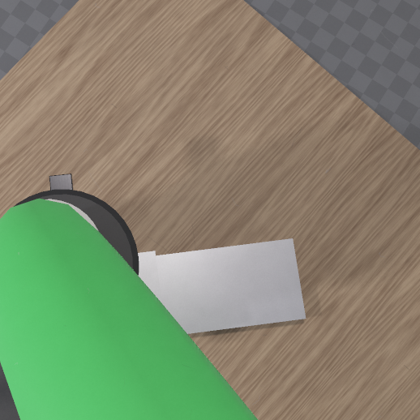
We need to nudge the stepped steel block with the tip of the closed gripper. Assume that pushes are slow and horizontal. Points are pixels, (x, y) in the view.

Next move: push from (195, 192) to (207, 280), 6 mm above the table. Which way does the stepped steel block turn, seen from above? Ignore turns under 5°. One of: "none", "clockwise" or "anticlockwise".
clockwise
